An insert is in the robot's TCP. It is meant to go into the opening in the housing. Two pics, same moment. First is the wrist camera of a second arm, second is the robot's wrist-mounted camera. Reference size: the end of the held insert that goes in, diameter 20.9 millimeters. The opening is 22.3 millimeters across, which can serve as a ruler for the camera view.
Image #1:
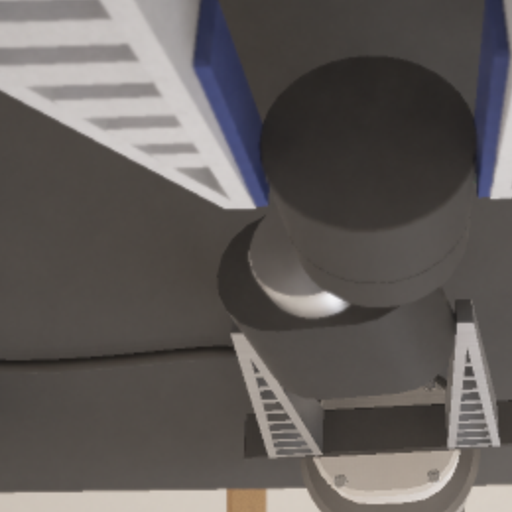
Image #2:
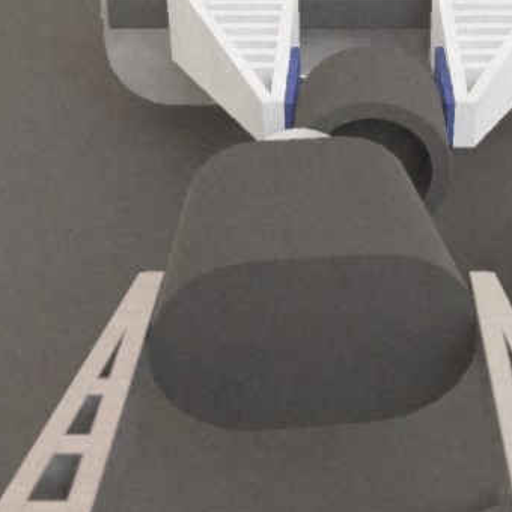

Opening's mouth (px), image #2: (371, 172)
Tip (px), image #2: (297, 177)
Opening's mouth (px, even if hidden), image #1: (381, 228)
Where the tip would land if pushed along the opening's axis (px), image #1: (303, 235)
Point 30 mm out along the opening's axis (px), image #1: (391, 302)
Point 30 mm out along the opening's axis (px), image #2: (374, 273)

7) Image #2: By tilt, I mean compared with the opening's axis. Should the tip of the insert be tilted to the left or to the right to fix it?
The tip should be tilted to the right.
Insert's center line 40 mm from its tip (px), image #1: (355, 329)
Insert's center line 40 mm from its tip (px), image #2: (314, 324)
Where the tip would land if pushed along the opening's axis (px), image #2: (298, 169)
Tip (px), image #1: (306, 244)

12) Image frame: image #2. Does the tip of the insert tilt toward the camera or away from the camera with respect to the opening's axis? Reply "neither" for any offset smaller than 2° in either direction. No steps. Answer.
neither
